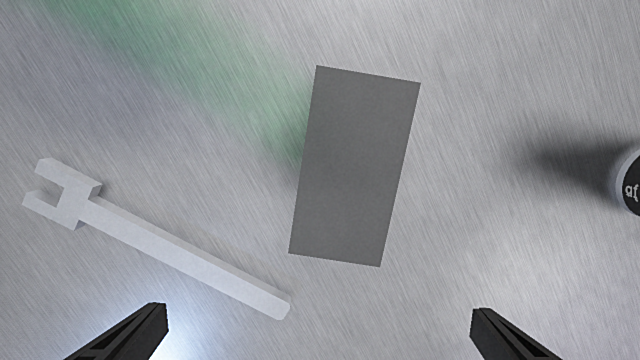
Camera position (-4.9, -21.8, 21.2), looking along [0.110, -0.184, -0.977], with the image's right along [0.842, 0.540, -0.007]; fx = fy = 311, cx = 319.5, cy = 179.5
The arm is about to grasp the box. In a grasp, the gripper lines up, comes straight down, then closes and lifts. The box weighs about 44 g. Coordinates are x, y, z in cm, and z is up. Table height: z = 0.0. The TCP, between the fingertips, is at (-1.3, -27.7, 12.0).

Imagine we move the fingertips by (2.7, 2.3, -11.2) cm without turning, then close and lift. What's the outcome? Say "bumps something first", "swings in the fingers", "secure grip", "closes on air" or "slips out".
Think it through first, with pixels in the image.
Open fingertips: (298, 206) and (446, 208)
Their height above the table: 0.7 cm
Way in: a finger hits the box at (293, 221).
Answer: bumps something first
